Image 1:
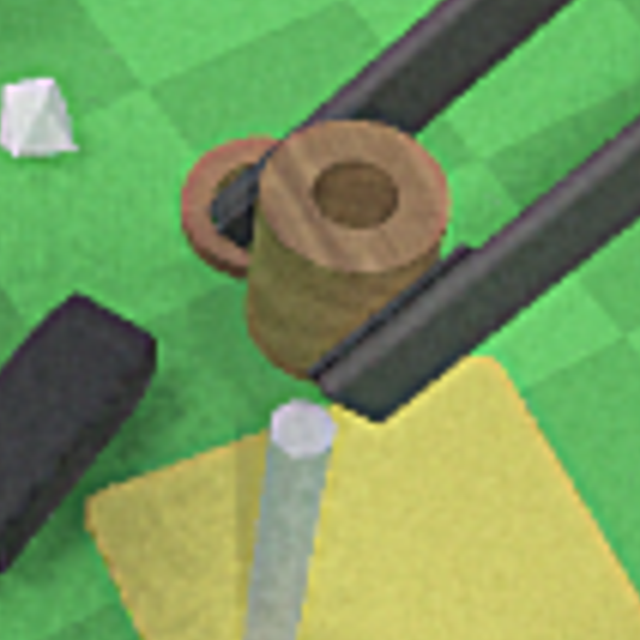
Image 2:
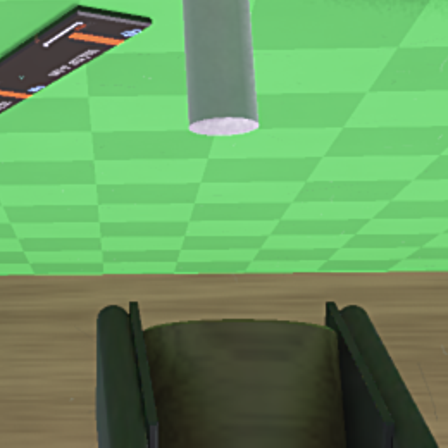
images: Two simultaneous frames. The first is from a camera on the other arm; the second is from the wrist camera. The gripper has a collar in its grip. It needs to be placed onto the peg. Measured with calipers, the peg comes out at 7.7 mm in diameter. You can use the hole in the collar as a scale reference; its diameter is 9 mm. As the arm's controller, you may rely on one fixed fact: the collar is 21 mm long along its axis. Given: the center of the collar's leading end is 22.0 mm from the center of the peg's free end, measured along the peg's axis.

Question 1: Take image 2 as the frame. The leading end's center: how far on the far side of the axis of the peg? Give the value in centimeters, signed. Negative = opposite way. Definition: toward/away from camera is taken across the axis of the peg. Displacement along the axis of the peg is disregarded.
-0.19

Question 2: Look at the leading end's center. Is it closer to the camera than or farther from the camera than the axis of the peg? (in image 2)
Closer

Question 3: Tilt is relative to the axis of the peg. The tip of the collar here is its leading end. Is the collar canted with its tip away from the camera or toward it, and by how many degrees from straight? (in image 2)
Tip away from the camera, 2°

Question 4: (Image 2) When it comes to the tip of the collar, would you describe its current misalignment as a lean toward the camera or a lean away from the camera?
Away
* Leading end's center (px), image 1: [332, 315]
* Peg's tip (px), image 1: [302, 428]
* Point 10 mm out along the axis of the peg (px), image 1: [309, 382]
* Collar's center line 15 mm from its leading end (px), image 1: [349, 229]
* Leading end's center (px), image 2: [237, 332]
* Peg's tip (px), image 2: [223, 126]
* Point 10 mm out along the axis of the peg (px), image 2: [229, 217]
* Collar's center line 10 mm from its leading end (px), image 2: [243, 438]
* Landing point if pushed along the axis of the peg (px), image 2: [224, 122]
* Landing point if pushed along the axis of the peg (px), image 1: [315, 421]
